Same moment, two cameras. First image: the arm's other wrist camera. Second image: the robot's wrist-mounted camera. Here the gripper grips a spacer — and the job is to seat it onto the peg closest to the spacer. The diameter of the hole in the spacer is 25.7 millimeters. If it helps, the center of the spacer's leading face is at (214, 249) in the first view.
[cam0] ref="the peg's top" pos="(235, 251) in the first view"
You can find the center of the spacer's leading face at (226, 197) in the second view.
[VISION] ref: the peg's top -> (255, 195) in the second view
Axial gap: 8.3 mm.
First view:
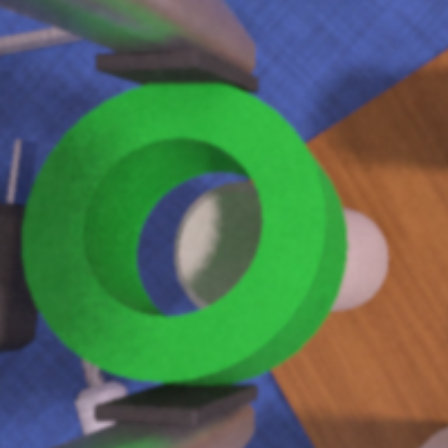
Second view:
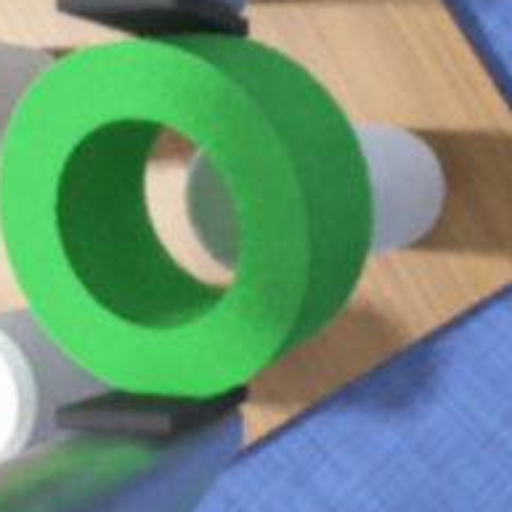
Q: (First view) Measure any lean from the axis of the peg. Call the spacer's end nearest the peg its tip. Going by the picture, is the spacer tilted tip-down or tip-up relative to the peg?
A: tip-down

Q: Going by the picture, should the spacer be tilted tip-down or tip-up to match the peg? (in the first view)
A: tip-up

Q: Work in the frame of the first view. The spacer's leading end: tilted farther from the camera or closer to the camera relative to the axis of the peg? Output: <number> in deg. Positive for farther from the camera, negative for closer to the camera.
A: 5

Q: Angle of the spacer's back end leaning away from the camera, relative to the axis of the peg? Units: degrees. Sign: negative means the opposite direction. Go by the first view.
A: -5
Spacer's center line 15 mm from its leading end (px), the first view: (179, 229)
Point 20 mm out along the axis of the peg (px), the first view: (178, 247)
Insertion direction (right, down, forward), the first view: [0.17, 0.04, 0.98]
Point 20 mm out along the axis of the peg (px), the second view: (183, 200)
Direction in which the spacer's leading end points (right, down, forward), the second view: [0.32, -0.21, 0.92]
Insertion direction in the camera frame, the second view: [0.22, -0.05, 0.97]
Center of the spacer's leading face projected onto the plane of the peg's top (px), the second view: (253, 196)
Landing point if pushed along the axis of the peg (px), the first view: (236, 251)
